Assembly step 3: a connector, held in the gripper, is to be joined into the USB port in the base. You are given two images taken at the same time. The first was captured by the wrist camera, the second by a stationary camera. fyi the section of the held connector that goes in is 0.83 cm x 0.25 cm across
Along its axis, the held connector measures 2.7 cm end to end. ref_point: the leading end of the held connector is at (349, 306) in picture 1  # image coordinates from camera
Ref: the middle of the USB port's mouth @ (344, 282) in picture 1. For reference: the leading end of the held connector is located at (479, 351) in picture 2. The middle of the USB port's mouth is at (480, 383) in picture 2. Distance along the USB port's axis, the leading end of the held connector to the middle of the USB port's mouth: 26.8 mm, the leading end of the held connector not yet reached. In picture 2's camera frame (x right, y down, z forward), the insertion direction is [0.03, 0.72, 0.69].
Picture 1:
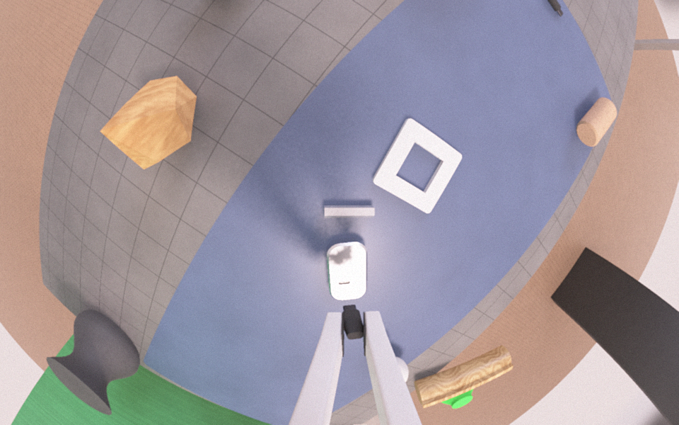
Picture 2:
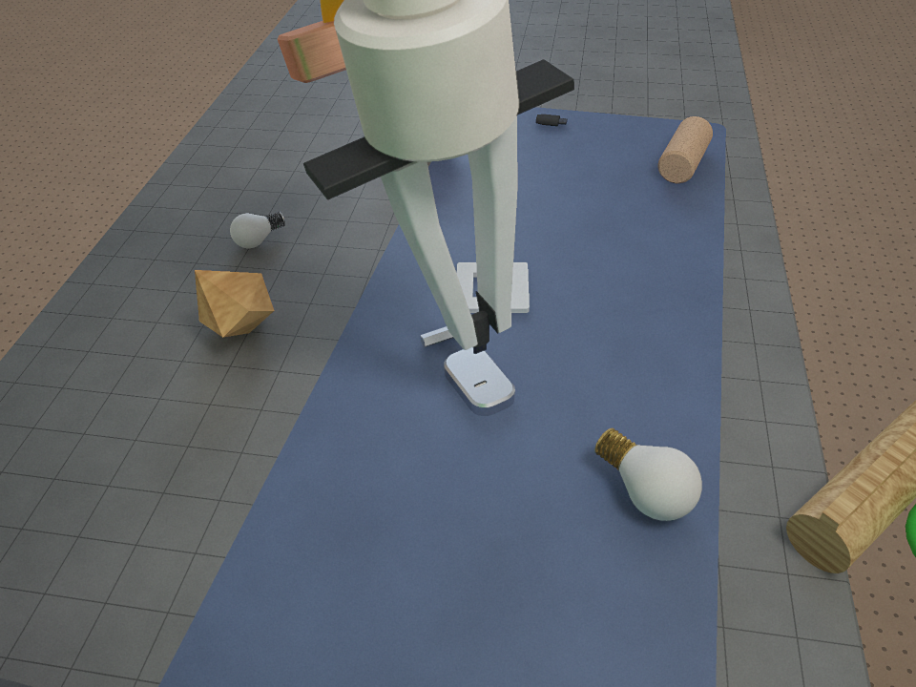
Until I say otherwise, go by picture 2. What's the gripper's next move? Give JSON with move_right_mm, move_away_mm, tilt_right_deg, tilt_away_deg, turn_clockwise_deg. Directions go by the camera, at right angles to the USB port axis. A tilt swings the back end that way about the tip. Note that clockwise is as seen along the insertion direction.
{"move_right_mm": 0.0, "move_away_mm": 0.0, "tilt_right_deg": 0, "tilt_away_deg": 0, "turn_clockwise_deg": 0}
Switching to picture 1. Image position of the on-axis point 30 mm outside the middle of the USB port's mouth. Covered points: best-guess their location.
(349, 309)
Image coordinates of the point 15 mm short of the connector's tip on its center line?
(352, 321)
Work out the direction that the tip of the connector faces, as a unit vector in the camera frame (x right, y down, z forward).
[-0.10, -0.32, 0.94]
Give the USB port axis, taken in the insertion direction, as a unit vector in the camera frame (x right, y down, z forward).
[-0.10, -0.33, 0.94]
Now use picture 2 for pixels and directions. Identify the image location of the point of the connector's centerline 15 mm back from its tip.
(479, 331)
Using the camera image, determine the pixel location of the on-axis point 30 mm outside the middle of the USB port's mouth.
(479, 347)
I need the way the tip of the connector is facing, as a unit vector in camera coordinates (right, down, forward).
[0.03, 0.72, 0.69]
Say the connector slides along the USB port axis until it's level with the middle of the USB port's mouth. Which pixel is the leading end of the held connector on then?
(480, 383)
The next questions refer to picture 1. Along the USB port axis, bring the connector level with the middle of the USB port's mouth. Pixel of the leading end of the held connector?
(344, 282)
